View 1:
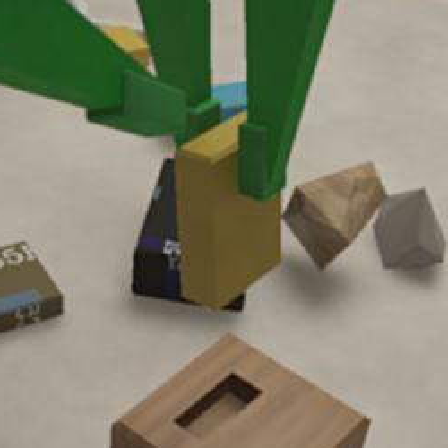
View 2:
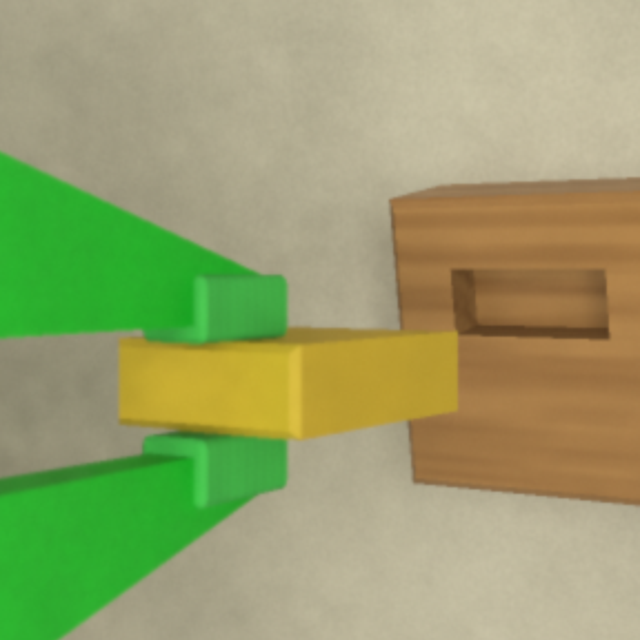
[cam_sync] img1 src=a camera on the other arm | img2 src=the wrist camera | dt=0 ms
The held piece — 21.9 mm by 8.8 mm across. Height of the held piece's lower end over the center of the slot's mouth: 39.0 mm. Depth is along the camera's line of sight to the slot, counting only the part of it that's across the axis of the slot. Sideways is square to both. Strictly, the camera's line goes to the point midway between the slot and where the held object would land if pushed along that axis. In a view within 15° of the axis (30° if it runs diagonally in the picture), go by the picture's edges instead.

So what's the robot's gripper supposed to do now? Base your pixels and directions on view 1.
Swing the held piece's back end 8° right and 5° to the near side, pivoting on its leading end. Shift the held piece 1.2 mm right and 1.8 mm to the far side. Then slide it straight in.
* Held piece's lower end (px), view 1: [232, 282]
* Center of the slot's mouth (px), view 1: [218, 406]
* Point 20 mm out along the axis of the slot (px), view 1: [228, 344]
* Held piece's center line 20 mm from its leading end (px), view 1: [231, 197]
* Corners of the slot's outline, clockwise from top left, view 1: [171, 421], [232, 371], [264, 391], [204, 443]
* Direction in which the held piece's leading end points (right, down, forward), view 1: [0.06, 0.81, 0.58]
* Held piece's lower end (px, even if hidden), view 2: [374, 366]
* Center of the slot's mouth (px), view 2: [527, 303]
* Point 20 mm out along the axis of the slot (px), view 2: [464, 333]
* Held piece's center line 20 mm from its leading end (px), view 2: [278, 378]
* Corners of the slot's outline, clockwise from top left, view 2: [450, 268], [605, 268], [609, 340], [455, 335]
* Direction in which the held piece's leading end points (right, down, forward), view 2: [0.57, 0.00, 0.82]
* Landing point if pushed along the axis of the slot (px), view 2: [512, 302]
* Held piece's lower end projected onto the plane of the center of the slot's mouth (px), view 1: [212, 411]
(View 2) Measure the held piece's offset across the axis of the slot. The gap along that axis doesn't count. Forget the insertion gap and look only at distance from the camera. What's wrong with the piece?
Too far from the camera.
